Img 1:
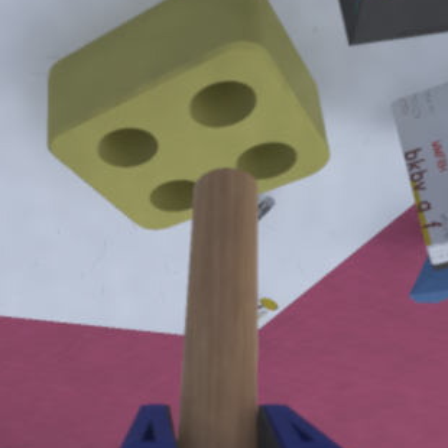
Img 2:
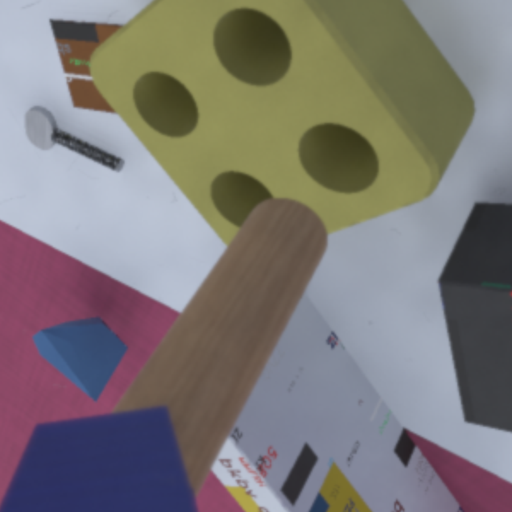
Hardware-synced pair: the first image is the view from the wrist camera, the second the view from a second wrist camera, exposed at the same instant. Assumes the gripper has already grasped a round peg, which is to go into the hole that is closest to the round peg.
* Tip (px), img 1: (225, 185)
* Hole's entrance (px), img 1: (222, 105)
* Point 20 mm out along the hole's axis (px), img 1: (229, 161)
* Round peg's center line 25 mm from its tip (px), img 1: (223, 259)
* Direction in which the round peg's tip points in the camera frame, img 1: [0.14, -0.85, 0.51]
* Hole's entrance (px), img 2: (337, 159)
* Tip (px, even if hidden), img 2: (289, 229)
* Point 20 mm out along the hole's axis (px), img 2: (302, 210)
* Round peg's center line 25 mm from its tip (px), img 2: (247, 298)
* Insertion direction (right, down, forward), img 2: [0.54, -0.59, 0.60]
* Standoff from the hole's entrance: 29 mm
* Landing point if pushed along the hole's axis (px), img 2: (342, 152)
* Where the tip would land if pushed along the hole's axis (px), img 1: (216, 102)

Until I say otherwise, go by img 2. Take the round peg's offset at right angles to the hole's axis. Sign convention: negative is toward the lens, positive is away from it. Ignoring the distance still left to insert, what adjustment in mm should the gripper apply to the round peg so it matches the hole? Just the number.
2

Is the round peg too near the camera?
Yes

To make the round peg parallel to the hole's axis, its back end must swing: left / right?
Left

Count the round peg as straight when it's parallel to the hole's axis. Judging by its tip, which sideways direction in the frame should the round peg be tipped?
Right

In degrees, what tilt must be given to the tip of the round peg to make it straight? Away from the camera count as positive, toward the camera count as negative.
-10°

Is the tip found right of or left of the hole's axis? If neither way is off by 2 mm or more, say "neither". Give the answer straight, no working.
neither

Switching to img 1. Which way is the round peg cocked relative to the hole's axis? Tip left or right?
Right

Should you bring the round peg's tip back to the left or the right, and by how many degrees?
The left, 6°

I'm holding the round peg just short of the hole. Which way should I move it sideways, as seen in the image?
Right.
